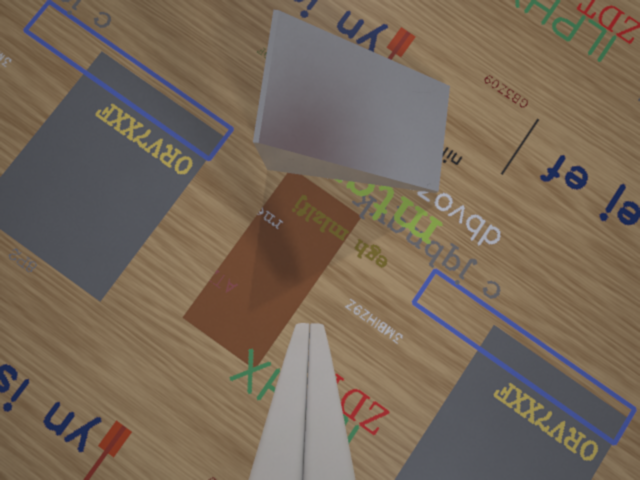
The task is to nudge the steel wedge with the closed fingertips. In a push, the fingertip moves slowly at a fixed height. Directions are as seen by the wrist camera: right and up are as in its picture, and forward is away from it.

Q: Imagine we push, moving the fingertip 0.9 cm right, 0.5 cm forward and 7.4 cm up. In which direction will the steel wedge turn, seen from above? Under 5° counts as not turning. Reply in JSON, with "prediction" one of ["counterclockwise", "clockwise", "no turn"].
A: {"prediction": "no turn"}
